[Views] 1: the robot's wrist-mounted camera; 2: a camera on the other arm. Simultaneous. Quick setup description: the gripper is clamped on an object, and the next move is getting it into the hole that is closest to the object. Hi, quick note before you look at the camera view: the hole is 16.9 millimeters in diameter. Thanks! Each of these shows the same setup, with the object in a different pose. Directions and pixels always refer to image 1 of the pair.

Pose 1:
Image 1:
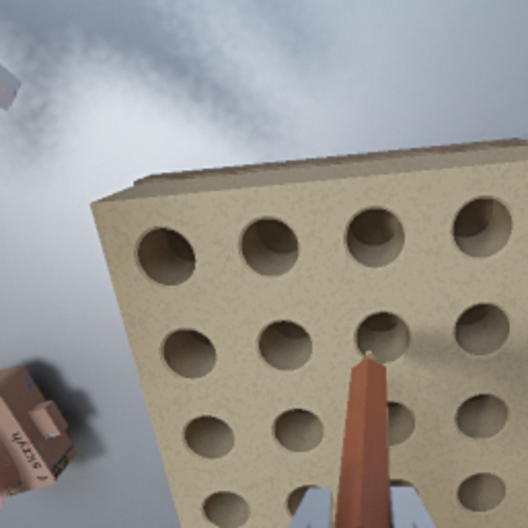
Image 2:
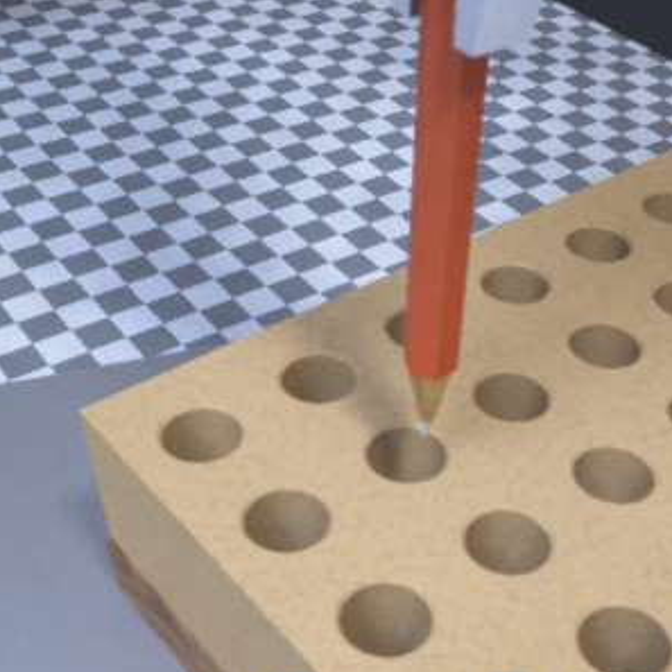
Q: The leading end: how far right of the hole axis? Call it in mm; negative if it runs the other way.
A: -4

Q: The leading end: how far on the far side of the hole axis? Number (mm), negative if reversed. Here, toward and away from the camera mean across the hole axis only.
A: 1

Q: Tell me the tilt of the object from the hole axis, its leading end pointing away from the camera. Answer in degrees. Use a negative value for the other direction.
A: 2

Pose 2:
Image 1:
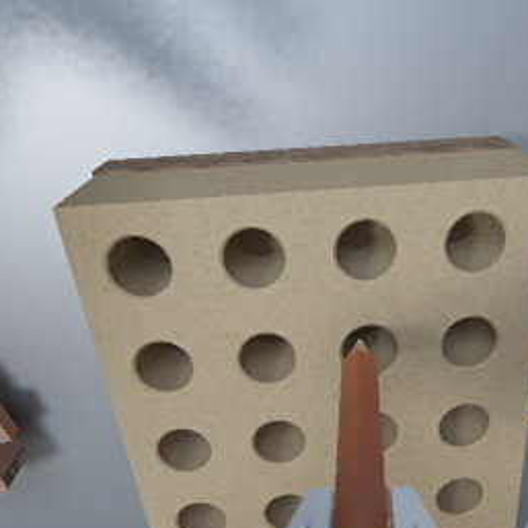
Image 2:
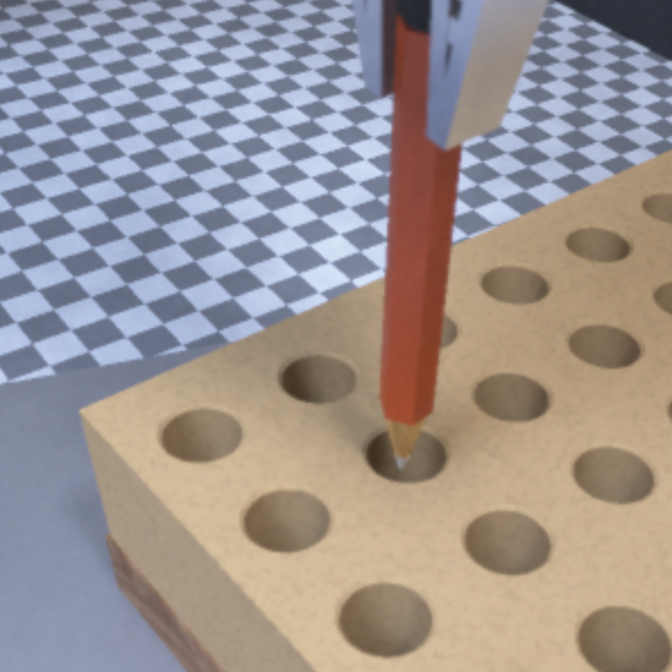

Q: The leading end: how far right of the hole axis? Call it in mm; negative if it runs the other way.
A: -2

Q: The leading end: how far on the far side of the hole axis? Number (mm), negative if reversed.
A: -4

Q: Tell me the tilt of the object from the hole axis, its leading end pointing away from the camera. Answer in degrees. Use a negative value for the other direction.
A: 5

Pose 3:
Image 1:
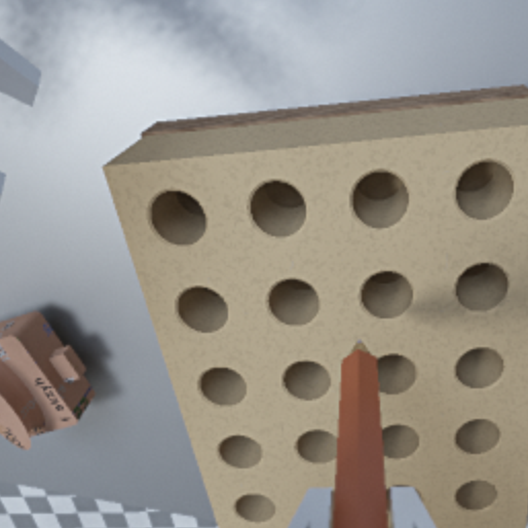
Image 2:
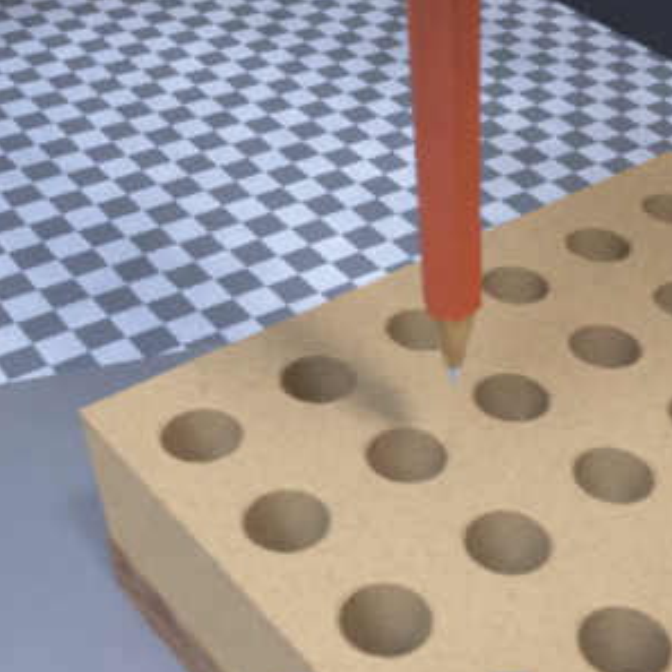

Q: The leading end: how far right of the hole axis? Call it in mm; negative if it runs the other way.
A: -9

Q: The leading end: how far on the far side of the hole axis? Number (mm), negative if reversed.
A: 3

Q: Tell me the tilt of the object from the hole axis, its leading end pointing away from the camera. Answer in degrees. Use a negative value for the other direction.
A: 7
